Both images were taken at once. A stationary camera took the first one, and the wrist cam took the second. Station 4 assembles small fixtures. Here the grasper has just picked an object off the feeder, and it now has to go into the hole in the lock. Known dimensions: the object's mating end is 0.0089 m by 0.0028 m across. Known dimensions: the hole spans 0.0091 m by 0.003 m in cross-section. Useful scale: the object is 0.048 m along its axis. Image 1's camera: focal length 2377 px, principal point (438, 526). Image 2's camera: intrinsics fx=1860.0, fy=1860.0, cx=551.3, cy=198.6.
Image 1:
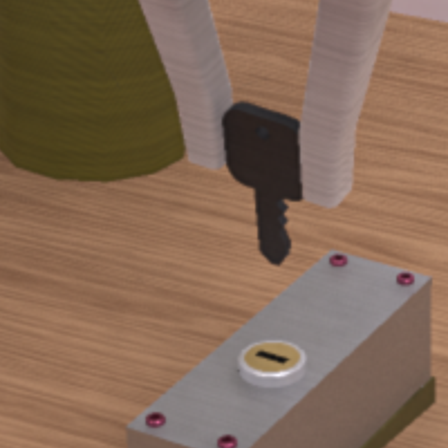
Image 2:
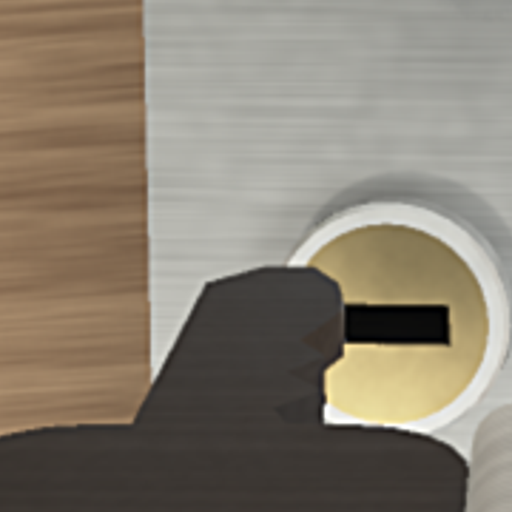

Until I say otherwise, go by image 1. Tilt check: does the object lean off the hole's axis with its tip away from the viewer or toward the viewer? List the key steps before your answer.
Tip at (277, 261)
30 mm back along its center line: (269, 170)
If it were straight, that would be at (273, 158)
The difference has a component of 10.0 px toward the viewer
At about 1.83 px/mm, that's 10.0 / 1.83 = 5.5 mm
Its back end leans asin(5.5 / 30) = 11° that way, so its tip points away from the viewer
Answer: Away
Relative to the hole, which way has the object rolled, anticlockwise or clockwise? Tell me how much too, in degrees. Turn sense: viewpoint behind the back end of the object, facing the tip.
0 degrees
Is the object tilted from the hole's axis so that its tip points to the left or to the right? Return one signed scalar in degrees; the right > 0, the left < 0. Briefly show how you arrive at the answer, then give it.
Tip at (277, 261)
30 mm back along its center line: (269, 170)
If it were straight, that would be at (273, 158)
The difference has a component of 4.1 px to the left
At about 3.95 px/mm, that's 4.1 / 3.95 = 1.0 mm
Its back end leans asin(1.0 / 30) = 2° that way, so its tip points to the right
Answer: 2
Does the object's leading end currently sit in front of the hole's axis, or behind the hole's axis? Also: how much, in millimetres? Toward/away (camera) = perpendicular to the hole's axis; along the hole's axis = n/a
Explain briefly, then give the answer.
Image 1: tip at (277, 261), hole at (272, 357)
Image 2: tip at (290, 287), hole at (387, 324)
Let g be the gap along the axis, d the offset away from image 1's camera, and s the offset to the right in image 1
s ≈ 2.2 mm
In image 1 it looks 24.8 mm out along the axis: 0.85 g + 0.53 d = 24.8
In image 2 it looks -5.8 mm across the axis (right is positive): -0.94 d + 0.33 s = -5.8
Solving: g = 24.8 mm, d = 6.9 mm
Answer: 6.9 mm behind
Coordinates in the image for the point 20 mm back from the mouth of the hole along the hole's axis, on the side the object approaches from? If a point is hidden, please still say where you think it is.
(269, 291)
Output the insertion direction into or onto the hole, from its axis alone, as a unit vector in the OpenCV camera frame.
[-0.01, 0.81, 0.59]
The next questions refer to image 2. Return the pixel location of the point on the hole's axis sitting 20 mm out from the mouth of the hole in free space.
(337, 386)
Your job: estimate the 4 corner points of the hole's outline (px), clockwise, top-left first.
(325, 302), (450, 305), (450, 346), (325, 343)
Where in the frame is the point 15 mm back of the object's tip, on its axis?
(251, 386)
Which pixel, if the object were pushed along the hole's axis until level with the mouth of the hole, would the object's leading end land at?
(362, 228)
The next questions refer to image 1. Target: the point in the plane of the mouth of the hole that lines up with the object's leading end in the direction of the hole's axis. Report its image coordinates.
(279, 343)
